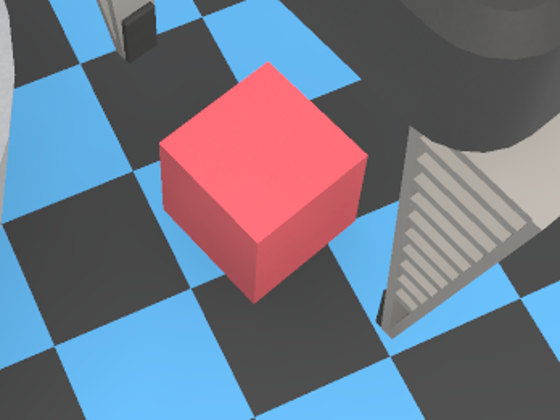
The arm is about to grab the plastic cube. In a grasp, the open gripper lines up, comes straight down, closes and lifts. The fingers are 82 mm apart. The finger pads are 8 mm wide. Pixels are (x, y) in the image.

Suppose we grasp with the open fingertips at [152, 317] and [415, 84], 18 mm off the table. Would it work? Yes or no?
Yes
